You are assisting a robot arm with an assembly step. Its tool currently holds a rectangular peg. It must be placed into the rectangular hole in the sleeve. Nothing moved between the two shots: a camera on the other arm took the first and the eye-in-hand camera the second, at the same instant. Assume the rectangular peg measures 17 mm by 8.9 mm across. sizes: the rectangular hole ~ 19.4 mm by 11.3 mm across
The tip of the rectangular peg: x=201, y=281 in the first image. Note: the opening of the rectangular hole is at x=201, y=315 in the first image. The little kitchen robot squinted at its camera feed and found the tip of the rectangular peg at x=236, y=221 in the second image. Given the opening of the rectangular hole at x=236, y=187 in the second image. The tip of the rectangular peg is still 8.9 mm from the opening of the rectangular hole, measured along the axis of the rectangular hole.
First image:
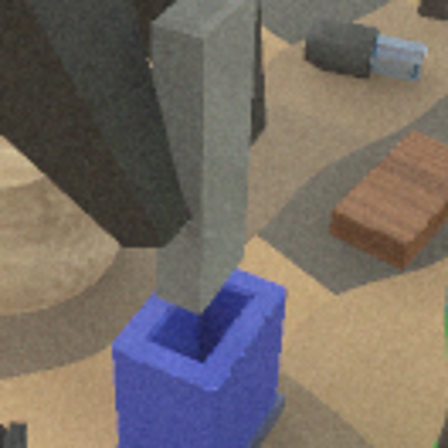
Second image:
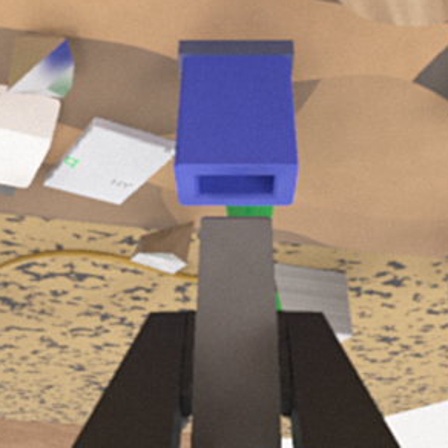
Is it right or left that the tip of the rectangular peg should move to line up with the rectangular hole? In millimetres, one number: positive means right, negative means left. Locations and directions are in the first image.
0
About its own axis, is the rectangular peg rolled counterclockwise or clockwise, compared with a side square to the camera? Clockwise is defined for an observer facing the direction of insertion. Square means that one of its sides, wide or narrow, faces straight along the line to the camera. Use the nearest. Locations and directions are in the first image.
Clockwise
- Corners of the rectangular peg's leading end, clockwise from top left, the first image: x=204, y=251, x=236, y=263, x=197, y=313, x=164, y=300
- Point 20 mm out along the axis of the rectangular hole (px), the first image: x=202, y=237
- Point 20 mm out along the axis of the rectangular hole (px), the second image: x=236, y=270
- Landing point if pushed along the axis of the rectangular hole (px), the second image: x=236, y=186
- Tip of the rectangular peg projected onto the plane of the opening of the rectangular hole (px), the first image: x=200, y=315
